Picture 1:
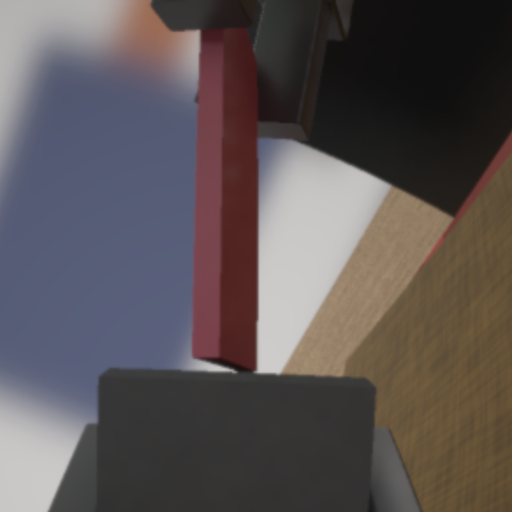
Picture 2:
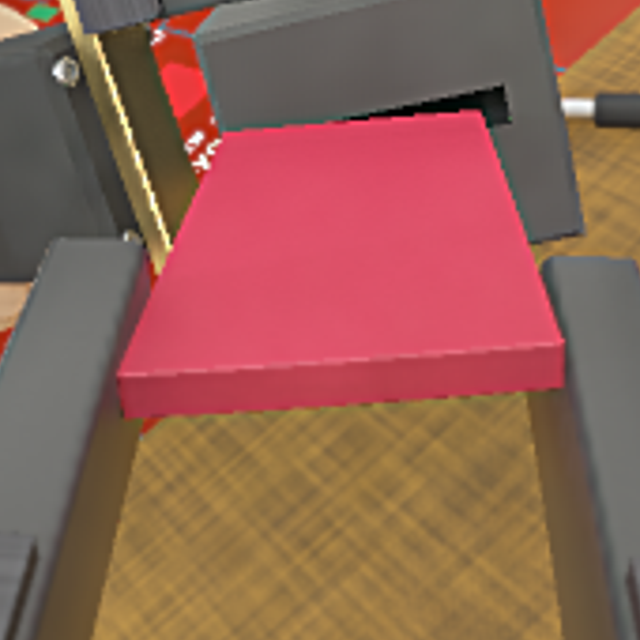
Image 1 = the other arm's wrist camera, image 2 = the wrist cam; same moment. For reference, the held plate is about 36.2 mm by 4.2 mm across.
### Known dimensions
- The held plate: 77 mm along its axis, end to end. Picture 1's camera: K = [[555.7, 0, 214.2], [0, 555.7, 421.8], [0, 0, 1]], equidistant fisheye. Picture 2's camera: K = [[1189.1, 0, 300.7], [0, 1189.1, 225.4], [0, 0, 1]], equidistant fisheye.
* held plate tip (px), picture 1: [230, 366]
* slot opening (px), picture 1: [234, 372]
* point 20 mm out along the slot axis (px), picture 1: [238, 266]
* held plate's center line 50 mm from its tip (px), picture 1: [232, 117]
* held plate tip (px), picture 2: [352, 135]
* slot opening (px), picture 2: [377, 131]
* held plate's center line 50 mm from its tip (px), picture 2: [345, 263]
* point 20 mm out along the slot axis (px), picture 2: [371, 178]
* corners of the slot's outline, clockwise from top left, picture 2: [244, 140], [503, 85], [511, 123], [255, 177]
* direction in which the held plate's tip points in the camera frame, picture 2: [0.06, -0.33, 0.94]
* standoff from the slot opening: 1.0 mm
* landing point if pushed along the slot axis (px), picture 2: [353, 133]
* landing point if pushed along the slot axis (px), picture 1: [230, 372]
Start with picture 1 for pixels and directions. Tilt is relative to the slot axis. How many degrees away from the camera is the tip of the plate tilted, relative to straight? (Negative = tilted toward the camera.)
-3°
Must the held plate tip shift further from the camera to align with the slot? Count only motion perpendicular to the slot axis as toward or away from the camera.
yes
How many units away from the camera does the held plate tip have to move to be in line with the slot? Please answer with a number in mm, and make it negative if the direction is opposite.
3.3
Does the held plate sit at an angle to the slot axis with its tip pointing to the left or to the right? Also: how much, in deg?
right, 1°
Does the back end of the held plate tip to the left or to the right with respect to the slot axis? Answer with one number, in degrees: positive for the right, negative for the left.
-1
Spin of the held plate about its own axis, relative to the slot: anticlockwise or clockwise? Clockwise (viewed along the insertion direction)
clockwise
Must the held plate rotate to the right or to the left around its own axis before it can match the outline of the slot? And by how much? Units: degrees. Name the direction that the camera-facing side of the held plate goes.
right, 8°
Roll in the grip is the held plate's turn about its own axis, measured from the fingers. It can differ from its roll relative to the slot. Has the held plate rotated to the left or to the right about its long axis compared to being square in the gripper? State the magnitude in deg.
right, 7°
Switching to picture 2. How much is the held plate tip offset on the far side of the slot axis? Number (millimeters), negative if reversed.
0.8
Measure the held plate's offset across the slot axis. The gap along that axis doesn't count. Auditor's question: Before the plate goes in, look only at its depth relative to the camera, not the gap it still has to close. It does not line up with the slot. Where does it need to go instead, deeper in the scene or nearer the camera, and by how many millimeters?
Nearer the camera, 0.8 mm
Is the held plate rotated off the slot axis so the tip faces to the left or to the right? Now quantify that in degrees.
left, 2°
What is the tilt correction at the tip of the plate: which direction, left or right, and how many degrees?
Right, 2°
